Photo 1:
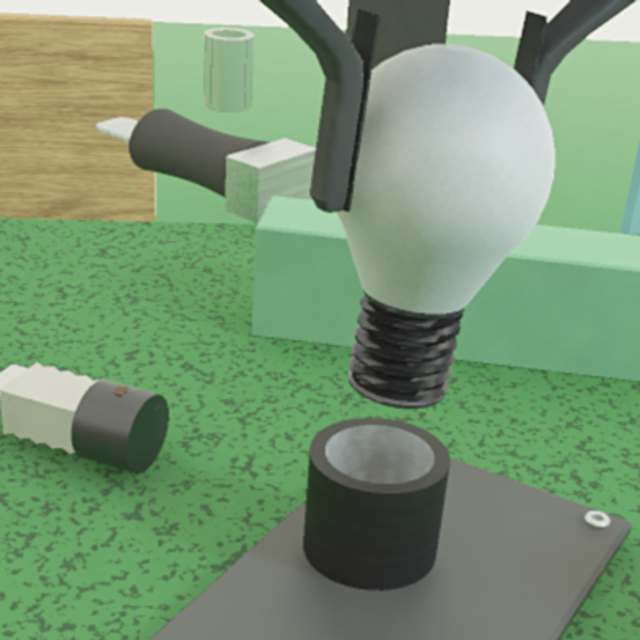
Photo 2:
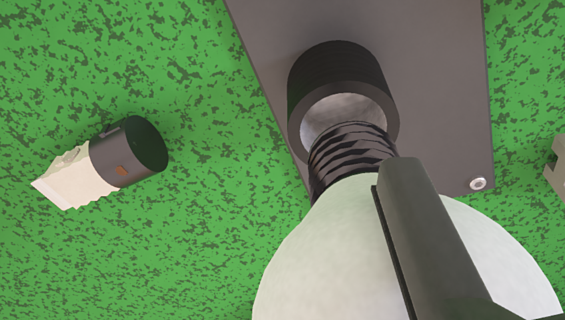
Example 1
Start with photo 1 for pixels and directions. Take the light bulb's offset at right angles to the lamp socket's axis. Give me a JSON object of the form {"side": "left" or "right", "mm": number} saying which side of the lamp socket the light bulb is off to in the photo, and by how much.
{"side": "right", "mm": 1.5}

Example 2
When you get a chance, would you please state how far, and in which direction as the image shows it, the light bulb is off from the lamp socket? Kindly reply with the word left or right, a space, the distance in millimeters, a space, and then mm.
right 1.5 mm

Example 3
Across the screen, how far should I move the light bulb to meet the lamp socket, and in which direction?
1.5 mm to the left

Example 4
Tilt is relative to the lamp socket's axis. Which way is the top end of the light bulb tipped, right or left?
It's tipped right.

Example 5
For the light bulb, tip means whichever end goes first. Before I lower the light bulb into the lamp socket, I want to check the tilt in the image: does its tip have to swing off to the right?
Yes

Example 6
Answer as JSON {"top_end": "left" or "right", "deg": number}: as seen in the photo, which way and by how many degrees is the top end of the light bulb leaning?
{"top_end": "right", "deg": 4}

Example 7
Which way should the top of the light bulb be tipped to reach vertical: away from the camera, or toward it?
toward

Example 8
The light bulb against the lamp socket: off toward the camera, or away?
away

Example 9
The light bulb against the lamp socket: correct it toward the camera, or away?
toward the camera

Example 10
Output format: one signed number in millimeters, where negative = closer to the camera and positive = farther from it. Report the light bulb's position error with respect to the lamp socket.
1.6
